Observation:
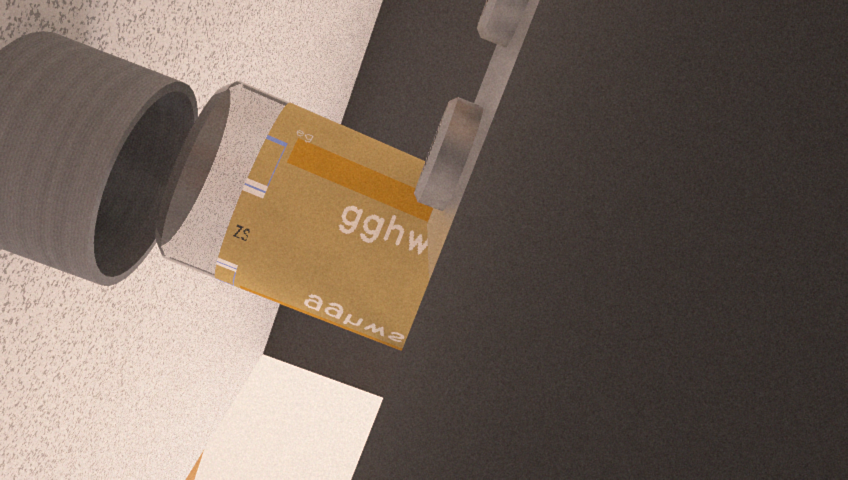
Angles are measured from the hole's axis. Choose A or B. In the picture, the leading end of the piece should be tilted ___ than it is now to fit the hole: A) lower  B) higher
A
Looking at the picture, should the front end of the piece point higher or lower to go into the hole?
lower
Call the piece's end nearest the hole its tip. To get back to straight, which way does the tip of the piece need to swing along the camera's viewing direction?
Away from the camera
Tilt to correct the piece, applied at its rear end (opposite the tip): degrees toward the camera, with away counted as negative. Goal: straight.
6°
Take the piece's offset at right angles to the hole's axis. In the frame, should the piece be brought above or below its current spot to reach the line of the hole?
Below
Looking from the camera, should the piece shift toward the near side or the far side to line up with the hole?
Far side
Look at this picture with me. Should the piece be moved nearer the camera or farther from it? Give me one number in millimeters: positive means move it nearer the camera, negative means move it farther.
-1.8 mm
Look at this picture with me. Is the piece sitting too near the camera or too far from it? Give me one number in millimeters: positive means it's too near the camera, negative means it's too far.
+1.8 mm
